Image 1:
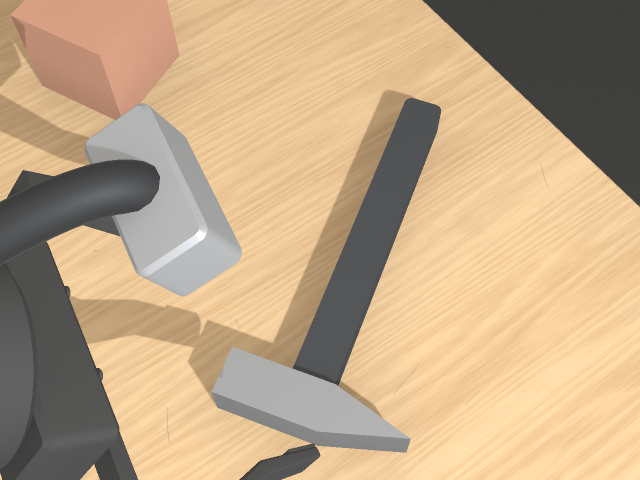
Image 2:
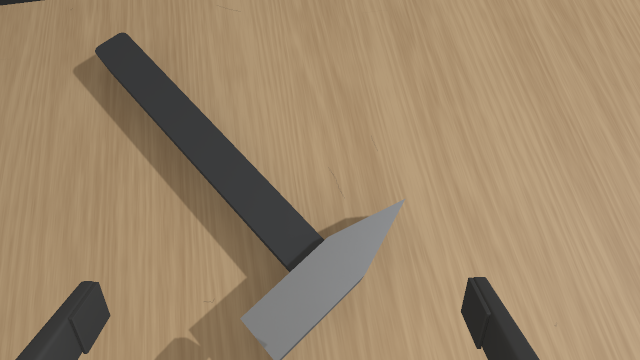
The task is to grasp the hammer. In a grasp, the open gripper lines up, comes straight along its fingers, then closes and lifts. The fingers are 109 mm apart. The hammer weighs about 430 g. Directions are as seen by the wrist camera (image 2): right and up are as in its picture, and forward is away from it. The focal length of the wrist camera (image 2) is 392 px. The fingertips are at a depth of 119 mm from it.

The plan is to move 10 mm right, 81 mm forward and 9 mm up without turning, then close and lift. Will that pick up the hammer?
No.

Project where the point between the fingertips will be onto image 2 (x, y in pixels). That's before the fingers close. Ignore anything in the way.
(319, 232)
